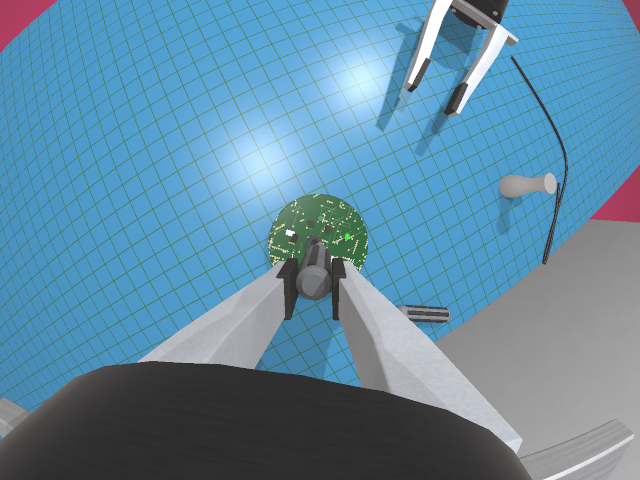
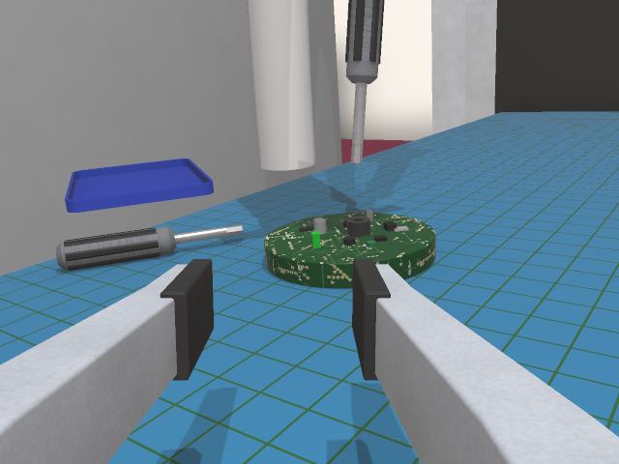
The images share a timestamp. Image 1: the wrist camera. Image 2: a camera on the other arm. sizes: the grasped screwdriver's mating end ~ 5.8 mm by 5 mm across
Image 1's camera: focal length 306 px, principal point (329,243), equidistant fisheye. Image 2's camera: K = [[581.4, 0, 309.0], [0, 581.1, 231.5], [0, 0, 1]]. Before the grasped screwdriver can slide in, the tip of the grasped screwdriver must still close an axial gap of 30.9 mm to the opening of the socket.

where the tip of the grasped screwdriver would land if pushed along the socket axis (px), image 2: (358,220)
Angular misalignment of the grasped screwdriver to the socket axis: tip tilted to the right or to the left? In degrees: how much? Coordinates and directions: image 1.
9.3° right
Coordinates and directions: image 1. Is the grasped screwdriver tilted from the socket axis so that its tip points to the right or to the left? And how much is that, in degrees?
9.3° right
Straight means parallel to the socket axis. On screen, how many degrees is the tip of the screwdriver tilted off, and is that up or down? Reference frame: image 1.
3.5°, up
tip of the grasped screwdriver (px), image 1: (320,245)
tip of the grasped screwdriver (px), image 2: (356,163)
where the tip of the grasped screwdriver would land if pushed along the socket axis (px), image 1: (315,241)
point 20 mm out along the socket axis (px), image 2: (356,183)
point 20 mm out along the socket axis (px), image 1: (317,245)
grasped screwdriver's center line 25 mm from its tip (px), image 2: (359,115)
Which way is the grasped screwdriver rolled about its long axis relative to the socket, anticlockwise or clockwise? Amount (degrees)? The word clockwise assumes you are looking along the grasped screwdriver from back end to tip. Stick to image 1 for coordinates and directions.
Hard to tell from this view: probably between 6.0° clockwise and 30.0° anticlockwise. I'd look again from closer, or from another side.
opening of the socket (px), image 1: (314,243)
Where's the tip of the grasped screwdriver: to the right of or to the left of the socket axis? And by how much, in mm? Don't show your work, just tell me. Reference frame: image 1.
0.5 mm right
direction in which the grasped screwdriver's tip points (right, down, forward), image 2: [-0.05, 0.99, 0.16]
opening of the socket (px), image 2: (358,219)
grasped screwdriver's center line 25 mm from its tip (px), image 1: (319,251)
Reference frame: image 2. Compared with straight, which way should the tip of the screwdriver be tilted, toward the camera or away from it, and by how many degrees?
Away from the camera, 7.8°
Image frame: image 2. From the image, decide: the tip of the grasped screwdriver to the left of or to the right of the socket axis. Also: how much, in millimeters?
0.2 mm right
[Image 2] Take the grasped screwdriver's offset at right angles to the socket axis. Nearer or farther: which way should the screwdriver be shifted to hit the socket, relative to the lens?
Farther
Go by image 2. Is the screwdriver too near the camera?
Yes
